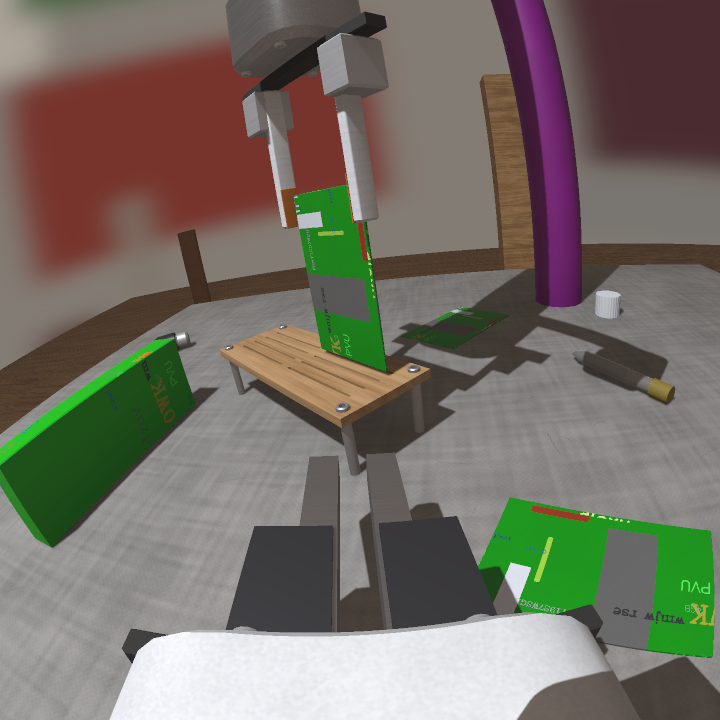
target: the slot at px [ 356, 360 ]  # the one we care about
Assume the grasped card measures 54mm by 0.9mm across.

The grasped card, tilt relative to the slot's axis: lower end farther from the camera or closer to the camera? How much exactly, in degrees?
closer, 0.1°

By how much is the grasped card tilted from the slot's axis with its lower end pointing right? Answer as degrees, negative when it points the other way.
-0.1

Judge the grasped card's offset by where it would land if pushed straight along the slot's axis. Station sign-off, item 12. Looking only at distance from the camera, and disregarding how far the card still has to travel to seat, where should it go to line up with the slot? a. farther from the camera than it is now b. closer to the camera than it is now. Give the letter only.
a

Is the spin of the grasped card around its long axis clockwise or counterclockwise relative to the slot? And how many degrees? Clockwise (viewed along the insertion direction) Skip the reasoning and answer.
clockwise, 0.3°
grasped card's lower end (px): [351, 359]
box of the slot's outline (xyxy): [326, 350, 393, 373]
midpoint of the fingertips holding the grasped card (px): [324, 224]
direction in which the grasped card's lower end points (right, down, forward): [0.14, 0.91, 0.39]
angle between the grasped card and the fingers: 0.1°
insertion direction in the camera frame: [0.15, 0.91, 0.39]
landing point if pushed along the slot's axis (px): [352, 363]
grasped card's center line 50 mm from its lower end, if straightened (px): [335, 263]
